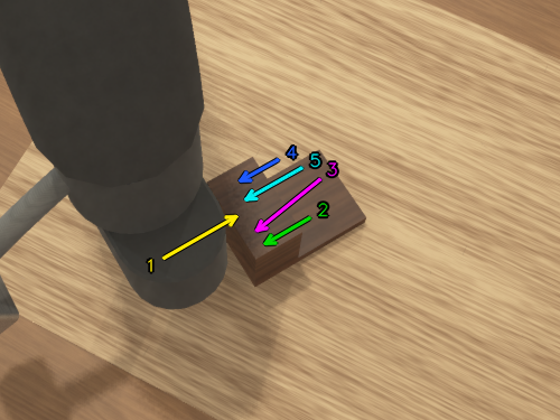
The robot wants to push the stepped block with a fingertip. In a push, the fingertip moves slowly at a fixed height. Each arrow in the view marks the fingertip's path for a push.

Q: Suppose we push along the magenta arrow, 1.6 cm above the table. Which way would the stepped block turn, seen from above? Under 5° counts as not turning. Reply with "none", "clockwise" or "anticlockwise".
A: none
